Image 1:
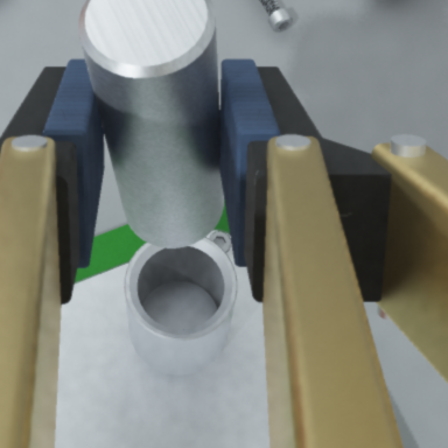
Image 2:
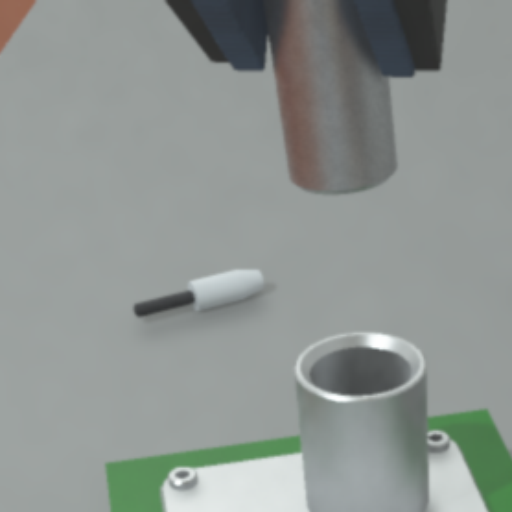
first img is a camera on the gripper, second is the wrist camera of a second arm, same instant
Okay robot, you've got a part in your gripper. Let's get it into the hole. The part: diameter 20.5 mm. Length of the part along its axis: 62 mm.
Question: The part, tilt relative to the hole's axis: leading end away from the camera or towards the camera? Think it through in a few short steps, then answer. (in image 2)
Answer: If it were straight, the part would be seen about 67° from end-on
It's seen about 71° from end-on
Its upper end leans 71 - 67 = 4° away from the camera, so its leading end points towards the camera
Final answer: towards
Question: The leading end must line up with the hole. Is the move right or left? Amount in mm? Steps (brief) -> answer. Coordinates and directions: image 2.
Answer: Leading end at (344, 177), hole at (360, 364)
Gap along the axis ≈ 36.9 mm
Pushed straight in, it lands at (354, 353)
Its miss has a component of 4.9 px left
Scale that way ≈ 4.89 px/mm
Offset = 4.9 / 4.89 = 1.0 mm
Final answer: 1.0 mm right
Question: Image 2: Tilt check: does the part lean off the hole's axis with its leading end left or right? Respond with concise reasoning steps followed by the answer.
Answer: Leading end at (344, 177)
20 mm back along its center line: (330, 64)
If it were straight, that would be at (337, 66)
The difference has a component of 7.1 px left
At about 5.61 px/mm, that's 7.1 / 5.61 = 1.3 mm
Its upper end leans asin(1.3 / 20) = 4° that way, so its leading end points right
Final answer: right
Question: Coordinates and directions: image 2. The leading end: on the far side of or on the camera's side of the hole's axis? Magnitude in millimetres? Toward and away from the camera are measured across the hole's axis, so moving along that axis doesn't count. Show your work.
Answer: Image 2: leading end at (344, 177), hole at (360, 364)
Image 1: leading end at (173, 204), hole at (180, 283)
Let g be the gap along the axis, d the offset away from image 2's camera, and s the offset to the right in image 2
s ≈ -1.0 mm
In image 2 it looks 34.3 mm out along the axis: 0.87 g + 0.5 d = 34.3
In image 1 it looks 15.8 mm out along the axis: 0.33 g + 0.91 d + 0.27 s = 15.8
Solving: g = 37.0 mm, d = 4.2 mm
Final answer: 4.2 mm to the far side
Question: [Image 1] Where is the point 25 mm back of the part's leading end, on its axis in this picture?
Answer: (164, 142)
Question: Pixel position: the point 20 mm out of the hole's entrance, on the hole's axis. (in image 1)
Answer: (182, 253)
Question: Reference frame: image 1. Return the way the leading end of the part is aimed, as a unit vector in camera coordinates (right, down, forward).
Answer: [0.05, 0.52, 0.85]
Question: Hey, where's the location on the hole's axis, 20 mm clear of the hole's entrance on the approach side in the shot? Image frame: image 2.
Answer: (355, 272)
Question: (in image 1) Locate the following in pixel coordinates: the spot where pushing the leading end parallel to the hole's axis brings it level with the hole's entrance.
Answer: (172, 267)
